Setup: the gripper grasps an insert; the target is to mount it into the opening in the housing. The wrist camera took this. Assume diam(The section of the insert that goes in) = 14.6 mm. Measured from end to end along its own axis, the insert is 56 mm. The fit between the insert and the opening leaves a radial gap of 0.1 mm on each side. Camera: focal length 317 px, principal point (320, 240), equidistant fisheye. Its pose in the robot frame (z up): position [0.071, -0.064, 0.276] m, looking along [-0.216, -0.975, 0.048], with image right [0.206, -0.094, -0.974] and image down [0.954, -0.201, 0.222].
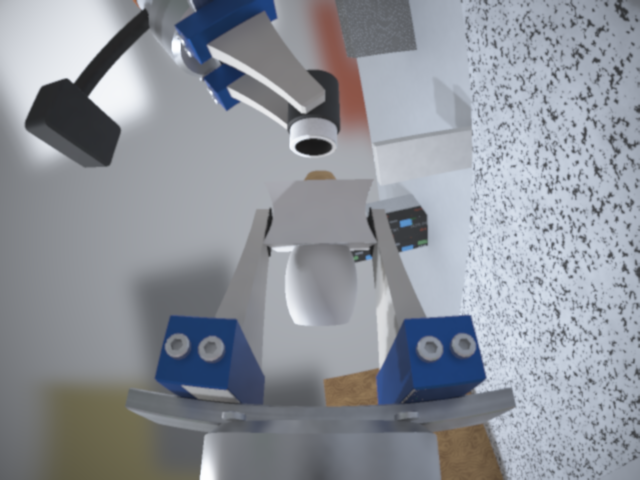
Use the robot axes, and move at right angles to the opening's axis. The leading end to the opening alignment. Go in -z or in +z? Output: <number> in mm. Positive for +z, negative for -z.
2.2
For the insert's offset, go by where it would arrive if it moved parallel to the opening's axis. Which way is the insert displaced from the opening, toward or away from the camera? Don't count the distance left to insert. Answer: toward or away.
away
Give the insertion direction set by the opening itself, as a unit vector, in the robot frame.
[-0.98, 0.00, -0.21]
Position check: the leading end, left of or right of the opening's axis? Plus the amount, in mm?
Right, 2.6 mm
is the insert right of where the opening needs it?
yes
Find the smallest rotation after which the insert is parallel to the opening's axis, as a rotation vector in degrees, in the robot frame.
[-1, 0, 4]
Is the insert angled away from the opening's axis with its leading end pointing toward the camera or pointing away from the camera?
Toward
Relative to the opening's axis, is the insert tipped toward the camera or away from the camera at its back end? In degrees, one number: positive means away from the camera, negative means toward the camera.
5
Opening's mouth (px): (313, 147)
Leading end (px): (320, 174)
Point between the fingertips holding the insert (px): (320, 217)
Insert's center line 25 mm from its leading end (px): (320, 238)
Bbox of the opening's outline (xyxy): [294, 138, 332, 155]
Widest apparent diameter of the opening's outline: 38 px
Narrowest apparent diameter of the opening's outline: 18 px
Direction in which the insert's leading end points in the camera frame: [-0.01, -0.99, 0.12]
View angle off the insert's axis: 71 deg
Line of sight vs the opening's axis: 62 deg
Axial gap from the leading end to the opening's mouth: 10.0 mm
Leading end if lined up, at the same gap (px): (313, 170)
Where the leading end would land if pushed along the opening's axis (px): (320, 151)
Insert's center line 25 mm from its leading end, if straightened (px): (320, 237)
